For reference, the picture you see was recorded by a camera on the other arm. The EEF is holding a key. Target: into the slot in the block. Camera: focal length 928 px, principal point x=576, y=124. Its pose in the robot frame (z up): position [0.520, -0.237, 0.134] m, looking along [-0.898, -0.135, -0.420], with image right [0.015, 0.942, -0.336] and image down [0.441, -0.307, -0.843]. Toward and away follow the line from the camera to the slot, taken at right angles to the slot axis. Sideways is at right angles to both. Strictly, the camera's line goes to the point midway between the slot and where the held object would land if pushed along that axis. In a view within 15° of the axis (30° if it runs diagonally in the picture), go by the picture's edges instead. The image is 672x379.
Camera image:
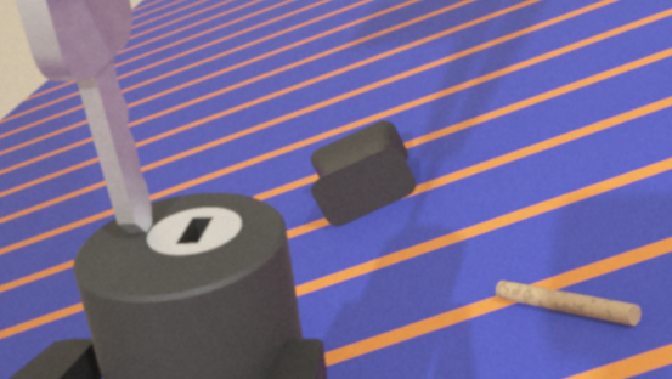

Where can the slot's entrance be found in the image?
x=195, y=230
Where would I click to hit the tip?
x=140, y=229
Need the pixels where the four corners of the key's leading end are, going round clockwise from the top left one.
x=134, y=225, x=152, y=224, x=146, y=232, x=129, y=233
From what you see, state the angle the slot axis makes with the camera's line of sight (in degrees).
60.6
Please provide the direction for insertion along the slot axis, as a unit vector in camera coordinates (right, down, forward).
[0.00, 0.90, 0.43]
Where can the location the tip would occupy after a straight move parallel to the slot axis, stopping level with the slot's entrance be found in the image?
x=141, y=230
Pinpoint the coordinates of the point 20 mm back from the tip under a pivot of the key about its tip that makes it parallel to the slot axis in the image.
x=110, y=100
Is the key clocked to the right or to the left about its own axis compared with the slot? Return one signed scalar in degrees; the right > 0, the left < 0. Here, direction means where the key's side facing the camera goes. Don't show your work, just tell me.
-0.6
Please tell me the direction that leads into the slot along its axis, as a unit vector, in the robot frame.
[0.01, -0.34, -0.94]
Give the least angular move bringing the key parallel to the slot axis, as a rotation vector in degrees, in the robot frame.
[-2, -1, 0]
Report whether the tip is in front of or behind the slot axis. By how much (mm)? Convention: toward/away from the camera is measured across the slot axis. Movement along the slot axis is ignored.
3.5 mm behind
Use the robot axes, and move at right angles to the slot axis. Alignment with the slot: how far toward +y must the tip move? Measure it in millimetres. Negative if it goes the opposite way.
7.2
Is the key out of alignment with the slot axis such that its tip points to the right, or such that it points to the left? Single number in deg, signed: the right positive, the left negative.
1.8
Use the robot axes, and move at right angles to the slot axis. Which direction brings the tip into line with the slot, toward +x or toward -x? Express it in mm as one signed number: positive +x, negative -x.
0.1
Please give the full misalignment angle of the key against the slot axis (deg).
1.8
